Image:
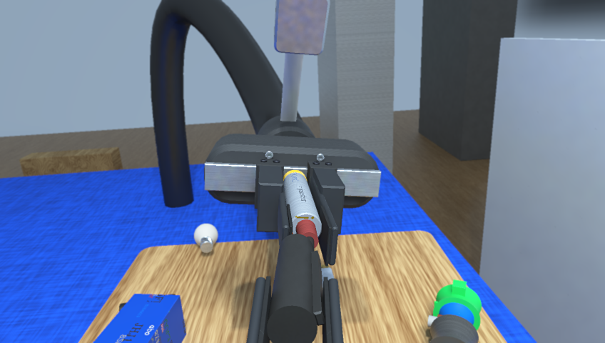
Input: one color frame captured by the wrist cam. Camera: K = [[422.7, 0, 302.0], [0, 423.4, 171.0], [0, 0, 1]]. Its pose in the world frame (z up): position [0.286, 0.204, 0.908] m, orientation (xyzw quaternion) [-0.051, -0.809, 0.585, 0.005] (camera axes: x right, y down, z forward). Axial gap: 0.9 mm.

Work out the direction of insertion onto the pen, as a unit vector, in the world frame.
[0.00, -1.00, -0.06]
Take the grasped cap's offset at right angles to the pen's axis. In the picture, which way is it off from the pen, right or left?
left
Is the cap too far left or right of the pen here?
left
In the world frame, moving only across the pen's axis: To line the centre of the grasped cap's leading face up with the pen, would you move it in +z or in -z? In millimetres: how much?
1.4 mm -z
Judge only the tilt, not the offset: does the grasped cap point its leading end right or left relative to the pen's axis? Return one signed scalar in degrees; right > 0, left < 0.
+4.6
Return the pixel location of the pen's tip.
(311, 250)
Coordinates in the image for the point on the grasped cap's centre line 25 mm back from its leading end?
(294, 277)
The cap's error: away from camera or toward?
Toward the camera.
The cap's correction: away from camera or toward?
Away from the camera.
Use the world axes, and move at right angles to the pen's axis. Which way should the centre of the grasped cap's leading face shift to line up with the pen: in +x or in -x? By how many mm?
6.1 mm -x
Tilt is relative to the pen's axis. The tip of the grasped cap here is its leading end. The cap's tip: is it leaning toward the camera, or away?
away
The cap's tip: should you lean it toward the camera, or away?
toward
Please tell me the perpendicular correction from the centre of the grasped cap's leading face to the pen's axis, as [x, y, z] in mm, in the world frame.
[-6.1, 0.1, -1.4]
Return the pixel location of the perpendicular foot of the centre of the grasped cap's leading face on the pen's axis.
(311, 251)
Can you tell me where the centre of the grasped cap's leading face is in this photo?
(296, 249)
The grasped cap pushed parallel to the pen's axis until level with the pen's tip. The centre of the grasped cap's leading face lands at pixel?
(296, 248)
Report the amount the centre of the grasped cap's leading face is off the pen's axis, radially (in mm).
6.2
